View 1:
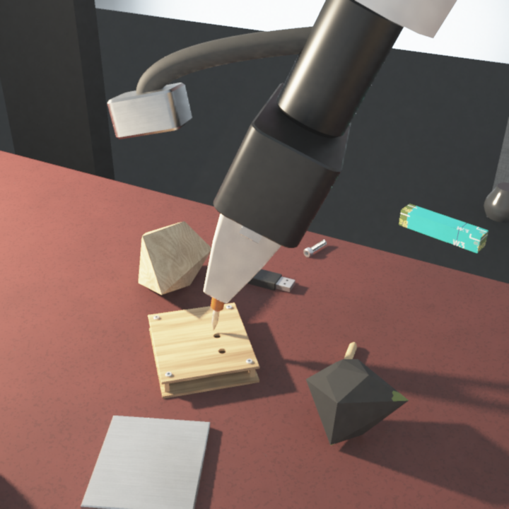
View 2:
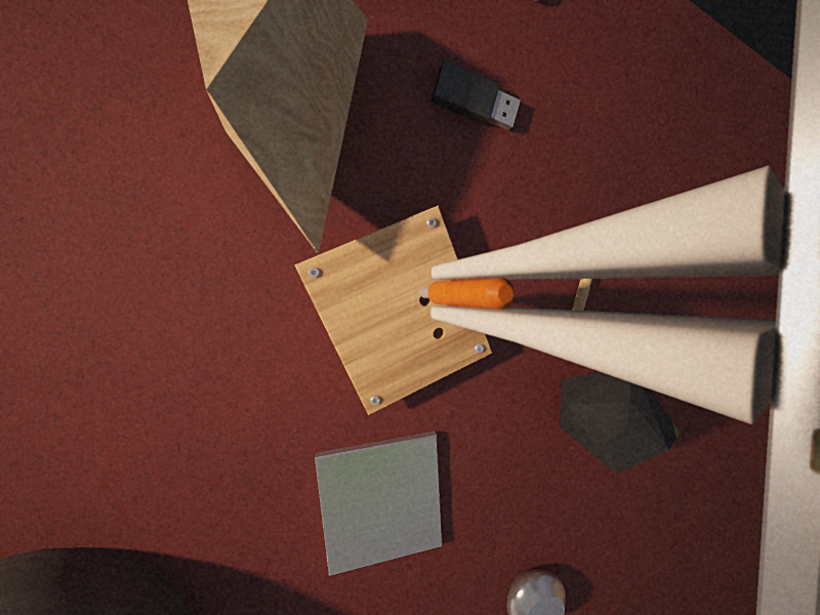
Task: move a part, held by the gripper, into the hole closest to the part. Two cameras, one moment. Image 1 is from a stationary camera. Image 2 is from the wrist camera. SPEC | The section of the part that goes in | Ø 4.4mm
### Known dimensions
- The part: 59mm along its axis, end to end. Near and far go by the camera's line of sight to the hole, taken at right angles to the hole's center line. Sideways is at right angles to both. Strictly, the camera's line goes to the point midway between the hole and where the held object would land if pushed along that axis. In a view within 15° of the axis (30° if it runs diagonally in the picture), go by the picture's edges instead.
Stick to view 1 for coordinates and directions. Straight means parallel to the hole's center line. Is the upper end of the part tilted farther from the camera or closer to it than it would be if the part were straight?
farther
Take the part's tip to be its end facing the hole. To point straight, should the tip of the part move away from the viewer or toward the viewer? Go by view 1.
away
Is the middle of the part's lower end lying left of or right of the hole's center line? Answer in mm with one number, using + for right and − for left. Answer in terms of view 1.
-2
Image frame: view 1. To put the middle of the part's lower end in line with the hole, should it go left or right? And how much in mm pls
right, 2 mm
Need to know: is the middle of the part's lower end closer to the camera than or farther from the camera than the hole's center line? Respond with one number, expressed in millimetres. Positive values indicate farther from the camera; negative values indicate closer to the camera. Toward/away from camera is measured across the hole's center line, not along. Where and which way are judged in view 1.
4
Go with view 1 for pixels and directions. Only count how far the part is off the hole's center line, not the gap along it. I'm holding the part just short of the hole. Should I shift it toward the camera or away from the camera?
I should shift it toward the camera.
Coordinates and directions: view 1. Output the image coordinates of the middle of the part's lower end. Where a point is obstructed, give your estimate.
[213, 330]
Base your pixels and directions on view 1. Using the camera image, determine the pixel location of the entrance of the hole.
[217, 335]
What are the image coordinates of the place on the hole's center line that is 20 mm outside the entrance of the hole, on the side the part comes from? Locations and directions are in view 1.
[216, 312]
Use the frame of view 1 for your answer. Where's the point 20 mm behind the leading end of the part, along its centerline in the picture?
[217, 306]
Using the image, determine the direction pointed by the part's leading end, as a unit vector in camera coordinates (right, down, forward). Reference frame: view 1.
[-0.16, 0.87, 0.46]
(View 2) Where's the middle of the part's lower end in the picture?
[418, 292]
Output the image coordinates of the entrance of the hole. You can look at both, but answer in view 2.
[425, 300]
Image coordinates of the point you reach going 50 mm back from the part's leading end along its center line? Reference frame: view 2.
[485, 293]
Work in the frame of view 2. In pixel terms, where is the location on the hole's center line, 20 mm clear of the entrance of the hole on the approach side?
[439, 306]
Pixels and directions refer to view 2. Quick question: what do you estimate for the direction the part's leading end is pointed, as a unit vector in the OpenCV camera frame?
[-0.36, -0.05, 0.93]
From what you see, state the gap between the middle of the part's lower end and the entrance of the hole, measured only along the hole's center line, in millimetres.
1 mm
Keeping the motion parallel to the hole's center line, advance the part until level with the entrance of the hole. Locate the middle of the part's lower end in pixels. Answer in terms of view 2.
[418, 292]
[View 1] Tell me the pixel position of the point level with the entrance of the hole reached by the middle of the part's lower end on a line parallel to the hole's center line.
[213, 332]
